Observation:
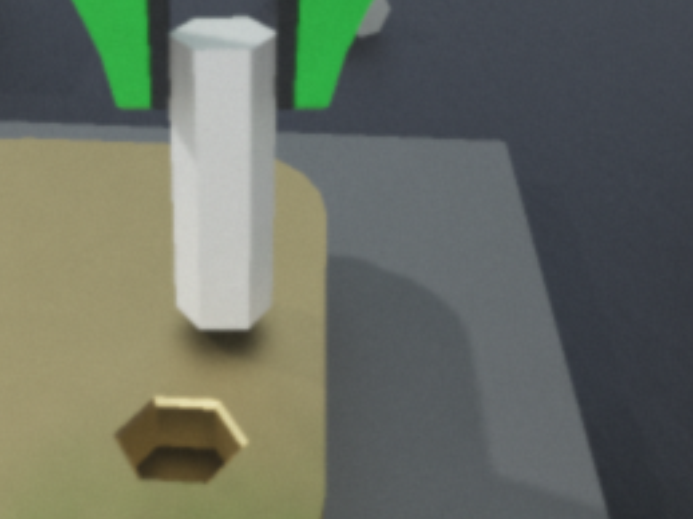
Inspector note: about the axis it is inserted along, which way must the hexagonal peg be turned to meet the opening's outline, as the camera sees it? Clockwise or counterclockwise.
clockwise
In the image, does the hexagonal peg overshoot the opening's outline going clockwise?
No.
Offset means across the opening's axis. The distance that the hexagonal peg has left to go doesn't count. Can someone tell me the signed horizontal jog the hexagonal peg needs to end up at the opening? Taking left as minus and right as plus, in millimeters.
-5 mm
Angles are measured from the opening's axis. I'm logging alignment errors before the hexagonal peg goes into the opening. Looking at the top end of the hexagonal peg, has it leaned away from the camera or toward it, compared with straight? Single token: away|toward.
away
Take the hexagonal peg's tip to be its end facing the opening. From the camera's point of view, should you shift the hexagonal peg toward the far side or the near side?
The near side
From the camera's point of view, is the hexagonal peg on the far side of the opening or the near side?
The far side
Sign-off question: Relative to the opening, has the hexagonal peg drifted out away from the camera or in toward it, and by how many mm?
Out away from the camera, 22 mm
